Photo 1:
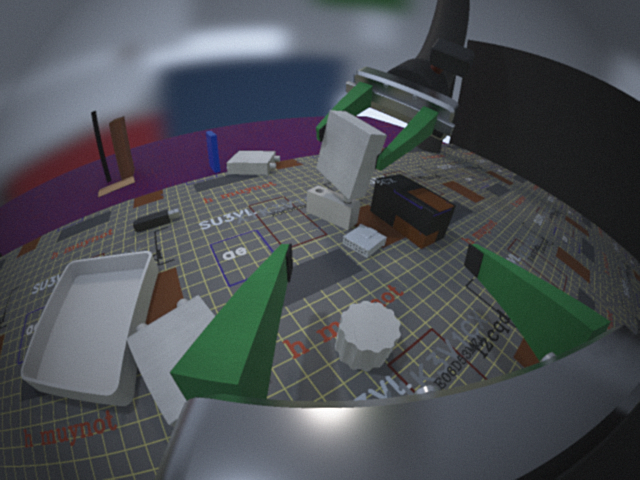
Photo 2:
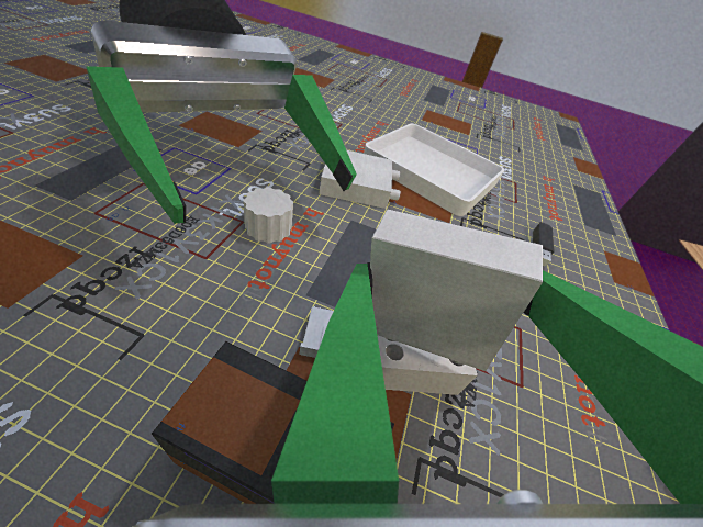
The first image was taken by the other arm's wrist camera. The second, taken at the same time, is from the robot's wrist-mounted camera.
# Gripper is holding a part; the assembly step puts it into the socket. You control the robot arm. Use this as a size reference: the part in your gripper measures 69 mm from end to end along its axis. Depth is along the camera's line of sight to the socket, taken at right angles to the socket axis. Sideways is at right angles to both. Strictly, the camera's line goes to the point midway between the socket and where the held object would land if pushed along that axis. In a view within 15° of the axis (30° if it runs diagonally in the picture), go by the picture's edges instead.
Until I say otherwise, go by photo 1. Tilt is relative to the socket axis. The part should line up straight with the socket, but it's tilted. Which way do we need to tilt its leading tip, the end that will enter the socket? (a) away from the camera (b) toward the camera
b

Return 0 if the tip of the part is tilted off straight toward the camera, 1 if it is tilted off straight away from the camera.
1

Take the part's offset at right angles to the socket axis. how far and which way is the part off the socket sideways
2.6 mm right

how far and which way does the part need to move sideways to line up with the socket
2.6 mm left

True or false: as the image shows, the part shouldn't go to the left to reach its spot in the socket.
False

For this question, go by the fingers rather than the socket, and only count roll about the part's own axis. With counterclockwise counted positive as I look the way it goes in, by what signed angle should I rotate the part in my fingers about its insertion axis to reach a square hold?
21°

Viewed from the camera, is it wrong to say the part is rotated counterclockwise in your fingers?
Yes

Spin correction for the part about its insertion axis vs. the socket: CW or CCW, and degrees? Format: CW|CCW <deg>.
CCW 21

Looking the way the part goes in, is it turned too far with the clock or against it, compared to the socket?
With it

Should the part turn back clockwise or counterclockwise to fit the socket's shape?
counterclockwise

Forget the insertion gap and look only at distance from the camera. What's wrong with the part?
Too close to the camera.

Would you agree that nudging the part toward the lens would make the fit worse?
Yes

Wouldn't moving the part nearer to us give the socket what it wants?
No

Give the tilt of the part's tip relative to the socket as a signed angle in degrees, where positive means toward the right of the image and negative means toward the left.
-9°

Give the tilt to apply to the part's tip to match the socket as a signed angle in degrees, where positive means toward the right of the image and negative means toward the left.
+9°
